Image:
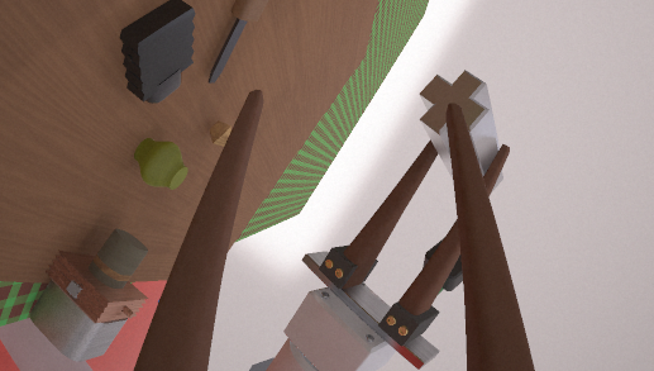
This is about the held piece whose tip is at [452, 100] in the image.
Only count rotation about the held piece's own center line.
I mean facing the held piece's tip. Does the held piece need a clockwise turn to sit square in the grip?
No
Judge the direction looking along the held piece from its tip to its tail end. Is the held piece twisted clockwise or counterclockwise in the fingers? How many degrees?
Clockwise, 5 deg
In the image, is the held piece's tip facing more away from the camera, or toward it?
Toward
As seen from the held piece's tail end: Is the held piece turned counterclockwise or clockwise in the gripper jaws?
Counterclockwise
